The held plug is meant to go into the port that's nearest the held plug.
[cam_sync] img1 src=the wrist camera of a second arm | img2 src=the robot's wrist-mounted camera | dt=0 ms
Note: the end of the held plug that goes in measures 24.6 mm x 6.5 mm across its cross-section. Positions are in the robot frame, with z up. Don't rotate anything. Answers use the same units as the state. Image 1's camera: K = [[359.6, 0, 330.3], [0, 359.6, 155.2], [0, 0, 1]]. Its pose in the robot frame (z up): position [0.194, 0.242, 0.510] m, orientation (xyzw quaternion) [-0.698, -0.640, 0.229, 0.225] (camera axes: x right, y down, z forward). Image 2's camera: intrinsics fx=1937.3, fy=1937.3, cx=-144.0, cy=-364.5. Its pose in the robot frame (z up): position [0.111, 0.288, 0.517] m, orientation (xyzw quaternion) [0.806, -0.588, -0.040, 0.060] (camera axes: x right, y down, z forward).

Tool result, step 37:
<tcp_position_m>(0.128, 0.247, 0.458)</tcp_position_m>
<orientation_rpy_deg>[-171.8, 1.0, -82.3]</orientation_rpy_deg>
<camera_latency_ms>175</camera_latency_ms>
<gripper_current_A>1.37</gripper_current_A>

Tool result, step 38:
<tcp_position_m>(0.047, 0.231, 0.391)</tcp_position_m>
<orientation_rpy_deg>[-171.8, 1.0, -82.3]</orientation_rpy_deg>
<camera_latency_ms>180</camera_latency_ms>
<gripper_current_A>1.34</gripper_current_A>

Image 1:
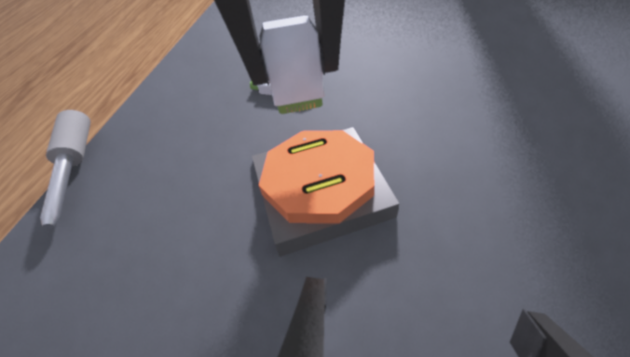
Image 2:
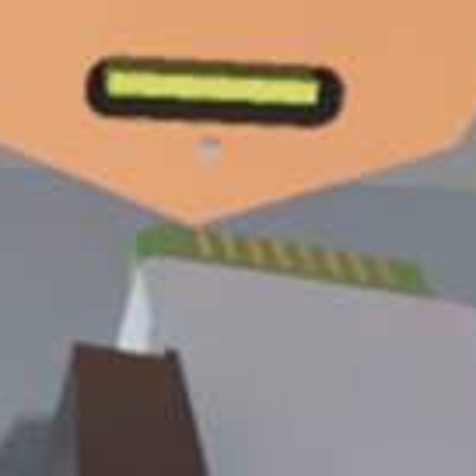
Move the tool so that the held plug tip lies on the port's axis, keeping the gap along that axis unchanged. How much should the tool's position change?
(0.000, 0.000, 0.000)
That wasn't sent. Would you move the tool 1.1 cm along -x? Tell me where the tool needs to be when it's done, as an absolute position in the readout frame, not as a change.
(0.036, 0.231, 0.391)
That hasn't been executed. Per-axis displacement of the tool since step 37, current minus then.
(-0.081, -0.016, -0.067)
